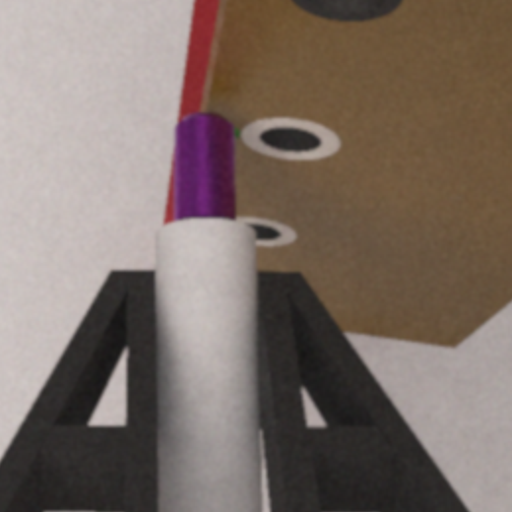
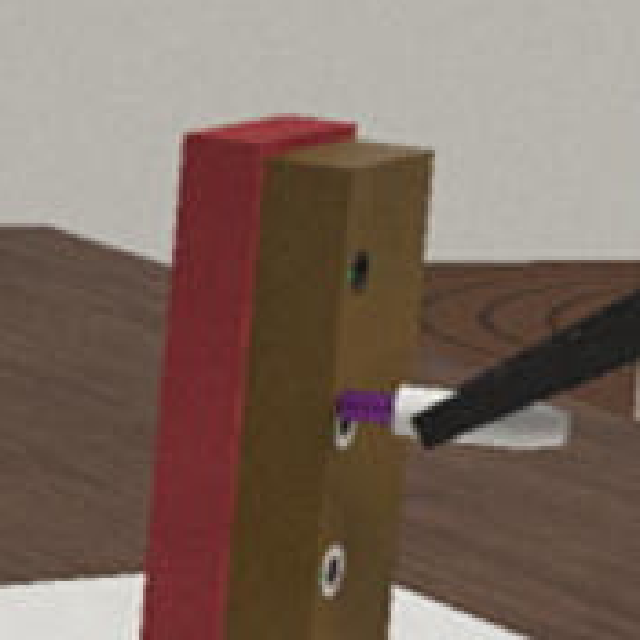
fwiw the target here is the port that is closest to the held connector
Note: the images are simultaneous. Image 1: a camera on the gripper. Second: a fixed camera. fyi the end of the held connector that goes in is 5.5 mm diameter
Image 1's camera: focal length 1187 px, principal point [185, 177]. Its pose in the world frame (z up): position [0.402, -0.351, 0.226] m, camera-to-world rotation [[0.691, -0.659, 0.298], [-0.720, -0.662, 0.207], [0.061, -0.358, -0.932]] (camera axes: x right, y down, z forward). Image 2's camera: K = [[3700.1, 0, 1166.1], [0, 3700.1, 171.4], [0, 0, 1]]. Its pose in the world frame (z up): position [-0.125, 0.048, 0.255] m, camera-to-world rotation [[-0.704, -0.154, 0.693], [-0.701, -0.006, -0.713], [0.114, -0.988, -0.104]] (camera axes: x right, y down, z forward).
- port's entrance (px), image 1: [290, 139]
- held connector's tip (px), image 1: [204, 120]
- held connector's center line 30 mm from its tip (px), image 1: [207, 454]
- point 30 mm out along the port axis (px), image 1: [255, 455]
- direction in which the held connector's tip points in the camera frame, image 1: [0.00, -0.93, 0.37]
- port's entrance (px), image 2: [346, 422]
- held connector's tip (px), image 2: [339, 404]
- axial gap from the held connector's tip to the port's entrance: 1.5 mm
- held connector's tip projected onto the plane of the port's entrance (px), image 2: [331, 402]
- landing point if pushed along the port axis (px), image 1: [206, 105]

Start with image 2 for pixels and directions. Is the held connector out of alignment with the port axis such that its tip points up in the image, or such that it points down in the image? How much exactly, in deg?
down, 2 deg

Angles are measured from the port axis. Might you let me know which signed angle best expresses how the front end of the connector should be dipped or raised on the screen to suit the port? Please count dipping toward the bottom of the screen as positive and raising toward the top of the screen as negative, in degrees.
-2°

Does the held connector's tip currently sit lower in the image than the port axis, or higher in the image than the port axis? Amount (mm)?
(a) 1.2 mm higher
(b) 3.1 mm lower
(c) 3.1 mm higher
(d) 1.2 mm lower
c

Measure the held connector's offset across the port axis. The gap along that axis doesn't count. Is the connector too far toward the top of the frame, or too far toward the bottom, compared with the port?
Too far toward the top

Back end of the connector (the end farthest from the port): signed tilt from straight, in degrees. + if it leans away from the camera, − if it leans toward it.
7°

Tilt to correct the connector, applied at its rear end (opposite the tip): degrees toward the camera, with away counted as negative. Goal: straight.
7°

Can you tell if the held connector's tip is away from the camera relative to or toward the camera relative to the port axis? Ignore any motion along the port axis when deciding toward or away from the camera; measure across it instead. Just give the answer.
toward

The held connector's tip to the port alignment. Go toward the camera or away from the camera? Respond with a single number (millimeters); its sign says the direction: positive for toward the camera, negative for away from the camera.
-9.3
